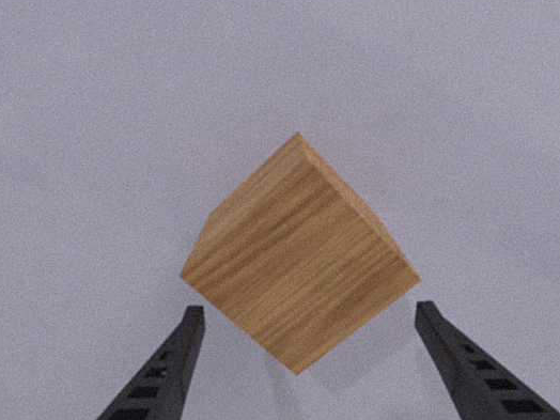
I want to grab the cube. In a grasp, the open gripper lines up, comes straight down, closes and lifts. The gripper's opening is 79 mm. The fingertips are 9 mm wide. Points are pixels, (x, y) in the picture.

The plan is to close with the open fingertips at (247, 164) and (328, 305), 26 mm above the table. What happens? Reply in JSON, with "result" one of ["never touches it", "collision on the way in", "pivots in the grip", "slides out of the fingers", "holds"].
{"result": "holds"}
